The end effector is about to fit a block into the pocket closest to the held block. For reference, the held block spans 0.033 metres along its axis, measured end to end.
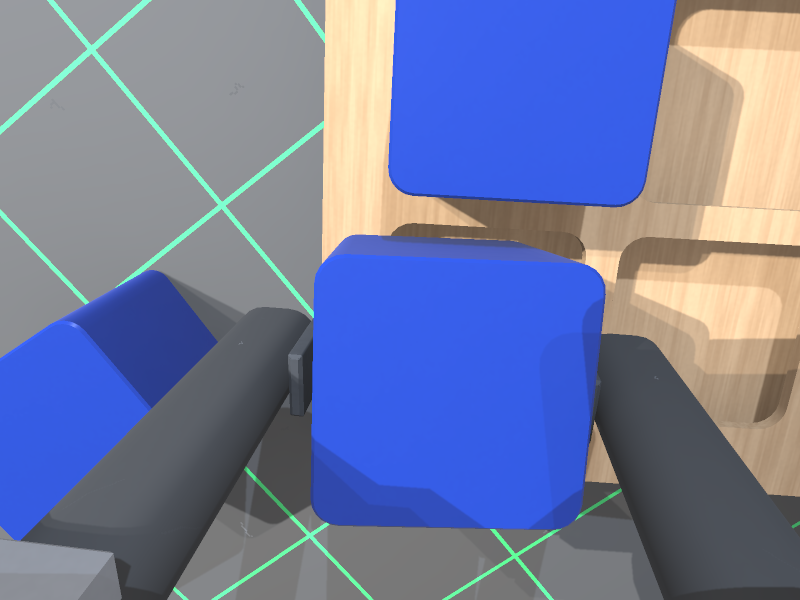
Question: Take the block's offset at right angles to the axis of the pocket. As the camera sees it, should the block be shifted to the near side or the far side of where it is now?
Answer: the far side
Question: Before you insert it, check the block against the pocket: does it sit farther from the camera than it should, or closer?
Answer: Closer
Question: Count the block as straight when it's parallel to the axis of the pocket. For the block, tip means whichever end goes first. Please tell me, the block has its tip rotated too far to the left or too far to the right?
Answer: Too far to the left.
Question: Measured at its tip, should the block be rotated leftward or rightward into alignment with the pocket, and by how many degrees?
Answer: Rightward, 5°
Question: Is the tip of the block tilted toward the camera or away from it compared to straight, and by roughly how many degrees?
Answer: Away from the camera, 4°
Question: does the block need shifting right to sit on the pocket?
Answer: yes
